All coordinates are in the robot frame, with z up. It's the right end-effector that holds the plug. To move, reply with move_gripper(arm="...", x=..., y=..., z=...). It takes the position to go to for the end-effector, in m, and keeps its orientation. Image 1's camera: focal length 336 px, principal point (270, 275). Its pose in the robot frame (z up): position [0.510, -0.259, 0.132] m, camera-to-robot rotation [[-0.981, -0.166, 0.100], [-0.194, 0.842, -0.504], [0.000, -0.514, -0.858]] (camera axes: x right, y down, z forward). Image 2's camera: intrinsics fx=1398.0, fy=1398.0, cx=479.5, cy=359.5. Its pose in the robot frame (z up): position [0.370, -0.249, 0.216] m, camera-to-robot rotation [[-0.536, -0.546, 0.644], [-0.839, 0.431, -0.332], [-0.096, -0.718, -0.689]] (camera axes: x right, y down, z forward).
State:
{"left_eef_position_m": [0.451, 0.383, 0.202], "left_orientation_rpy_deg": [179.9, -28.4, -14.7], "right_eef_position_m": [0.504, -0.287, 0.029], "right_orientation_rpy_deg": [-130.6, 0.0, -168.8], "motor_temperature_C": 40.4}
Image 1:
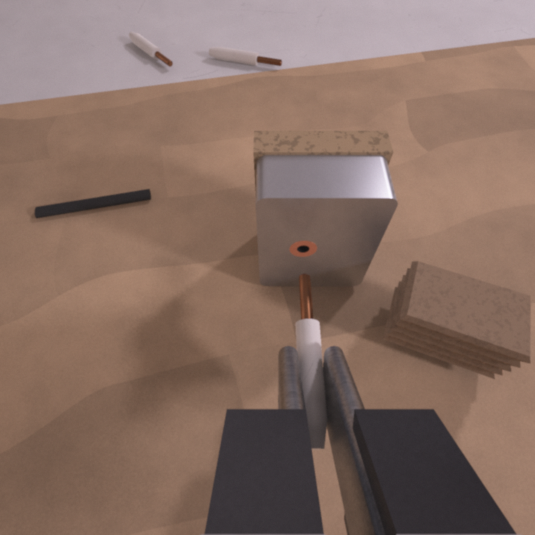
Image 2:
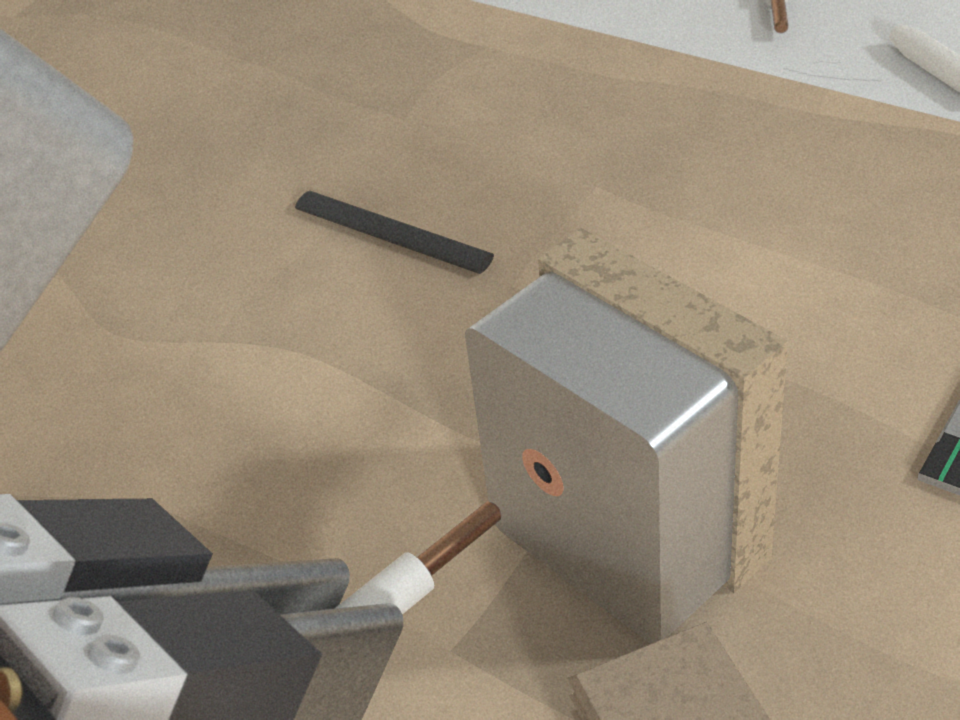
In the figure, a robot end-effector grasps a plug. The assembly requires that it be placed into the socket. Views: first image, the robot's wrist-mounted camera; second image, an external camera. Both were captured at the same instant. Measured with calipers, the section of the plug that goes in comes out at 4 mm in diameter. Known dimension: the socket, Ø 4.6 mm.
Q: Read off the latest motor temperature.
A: 40.4 C
